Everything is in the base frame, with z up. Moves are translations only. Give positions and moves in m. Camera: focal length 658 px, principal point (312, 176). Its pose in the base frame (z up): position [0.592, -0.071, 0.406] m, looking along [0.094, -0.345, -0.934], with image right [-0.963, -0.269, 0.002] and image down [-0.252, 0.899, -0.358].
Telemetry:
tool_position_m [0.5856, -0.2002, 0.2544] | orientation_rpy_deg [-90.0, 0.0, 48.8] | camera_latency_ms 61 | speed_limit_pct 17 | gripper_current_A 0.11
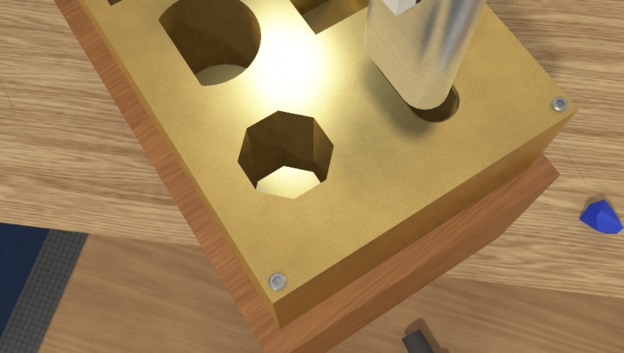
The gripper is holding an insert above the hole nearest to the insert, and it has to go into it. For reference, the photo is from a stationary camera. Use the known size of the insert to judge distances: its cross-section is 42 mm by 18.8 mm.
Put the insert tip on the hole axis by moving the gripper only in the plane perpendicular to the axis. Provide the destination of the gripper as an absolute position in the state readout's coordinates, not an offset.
[0.5803, -0.2038, 0.2544]
